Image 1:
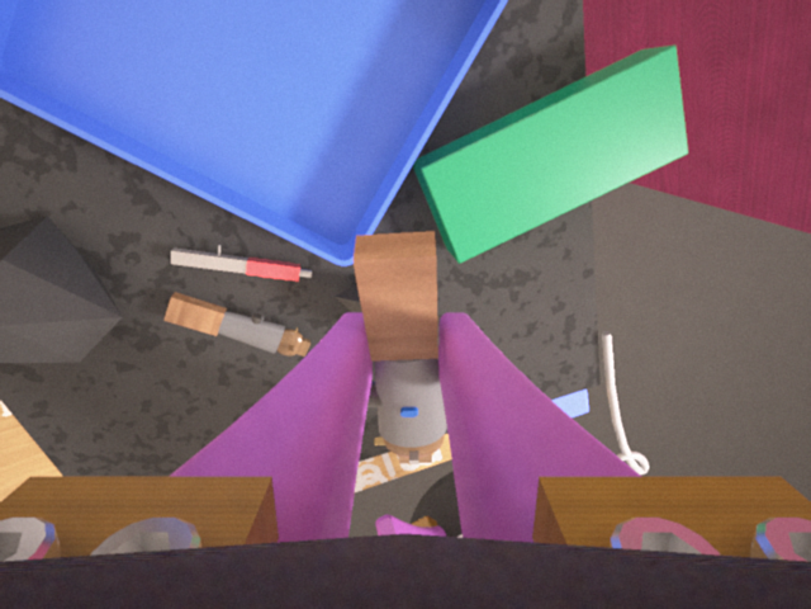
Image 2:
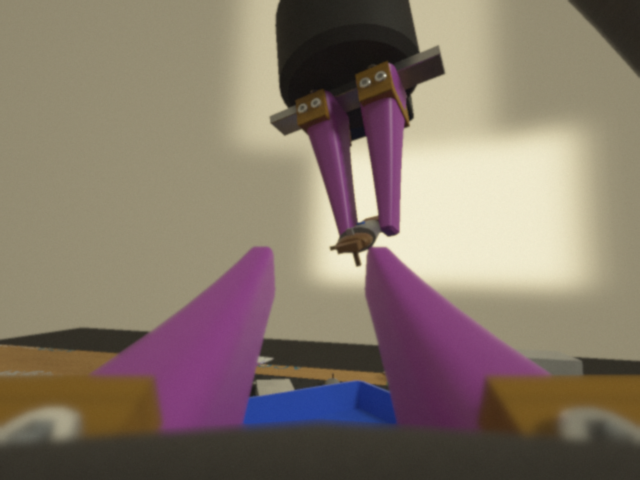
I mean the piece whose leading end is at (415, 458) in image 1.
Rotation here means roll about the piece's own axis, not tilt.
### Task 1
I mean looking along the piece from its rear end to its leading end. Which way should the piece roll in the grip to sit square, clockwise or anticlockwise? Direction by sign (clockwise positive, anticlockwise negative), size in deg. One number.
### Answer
0
